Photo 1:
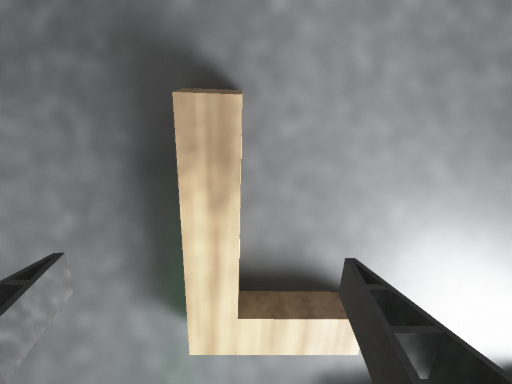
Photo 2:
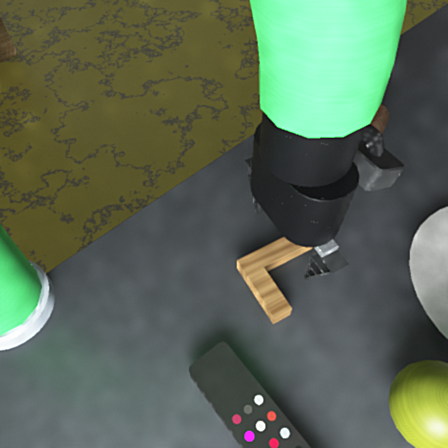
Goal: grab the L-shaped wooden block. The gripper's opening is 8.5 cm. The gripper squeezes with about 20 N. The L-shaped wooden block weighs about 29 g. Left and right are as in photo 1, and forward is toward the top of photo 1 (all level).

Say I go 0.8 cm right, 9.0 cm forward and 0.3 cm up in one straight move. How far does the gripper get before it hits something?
All the way
